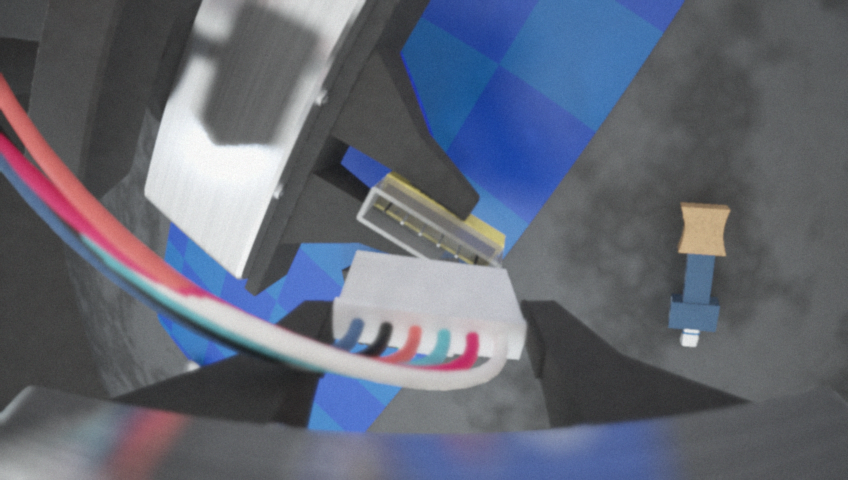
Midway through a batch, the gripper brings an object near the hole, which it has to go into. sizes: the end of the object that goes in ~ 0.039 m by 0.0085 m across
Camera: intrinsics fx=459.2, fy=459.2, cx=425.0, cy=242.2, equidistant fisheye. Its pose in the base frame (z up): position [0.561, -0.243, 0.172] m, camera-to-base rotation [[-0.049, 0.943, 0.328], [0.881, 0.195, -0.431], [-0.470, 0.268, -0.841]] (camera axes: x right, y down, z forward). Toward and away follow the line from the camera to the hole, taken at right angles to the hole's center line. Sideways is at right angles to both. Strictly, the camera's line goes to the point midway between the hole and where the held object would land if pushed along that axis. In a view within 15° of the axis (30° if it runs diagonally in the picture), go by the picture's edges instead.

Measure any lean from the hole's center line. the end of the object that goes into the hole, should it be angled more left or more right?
right

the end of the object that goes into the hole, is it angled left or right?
left

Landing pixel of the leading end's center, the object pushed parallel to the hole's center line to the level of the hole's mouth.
(437, 256)

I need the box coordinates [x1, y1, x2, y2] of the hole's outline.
[361, 191, 496, 289]

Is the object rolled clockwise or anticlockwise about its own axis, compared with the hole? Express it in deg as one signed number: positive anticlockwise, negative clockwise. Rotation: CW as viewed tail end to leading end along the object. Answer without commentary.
22.0

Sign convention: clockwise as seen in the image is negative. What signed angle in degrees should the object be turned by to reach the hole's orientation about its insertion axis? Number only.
-22.0

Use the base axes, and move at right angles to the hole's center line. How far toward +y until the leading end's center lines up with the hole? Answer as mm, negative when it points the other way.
-2.7

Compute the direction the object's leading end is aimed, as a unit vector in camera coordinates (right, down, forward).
[0.01, -0.37, 0.93]

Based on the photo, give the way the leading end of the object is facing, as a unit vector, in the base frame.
[-0.05, -0.46, -0.88]

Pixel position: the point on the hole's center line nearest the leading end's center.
(419, 258)

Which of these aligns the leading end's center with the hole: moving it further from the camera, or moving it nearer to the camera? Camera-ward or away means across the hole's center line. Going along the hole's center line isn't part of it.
Nearer

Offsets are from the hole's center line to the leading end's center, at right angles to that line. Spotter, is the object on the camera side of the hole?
No

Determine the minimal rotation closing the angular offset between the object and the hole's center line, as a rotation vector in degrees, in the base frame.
[11, 1, -1]

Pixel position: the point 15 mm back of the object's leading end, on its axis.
(429, 302)

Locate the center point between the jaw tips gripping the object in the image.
(429, 312)

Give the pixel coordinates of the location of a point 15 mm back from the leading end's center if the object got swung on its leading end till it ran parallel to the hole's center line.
(417, 302)

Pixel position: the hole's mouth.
(428, 241)

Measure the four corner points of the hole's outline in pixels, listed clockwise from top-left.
(375, 191), (496, 266), (479, 289), (361, 217)

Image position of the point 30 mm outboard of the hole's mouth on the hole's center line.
(400, 293)

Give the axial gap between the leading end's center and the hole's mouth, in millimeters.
10.9

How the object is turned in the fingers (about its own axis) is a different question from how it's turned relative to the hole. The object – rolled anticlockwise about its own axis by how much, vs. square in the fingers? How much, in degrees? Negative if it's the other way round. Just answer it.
-7.9

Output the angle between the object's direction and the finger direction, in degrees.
0.0

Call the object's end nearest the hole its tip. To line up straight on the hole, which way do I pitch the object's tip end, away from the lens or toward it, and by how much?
Toward the lens, 5.7°

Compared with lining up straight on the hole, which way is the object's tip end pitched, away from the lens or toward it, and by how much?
Away from the lens, 5.7°
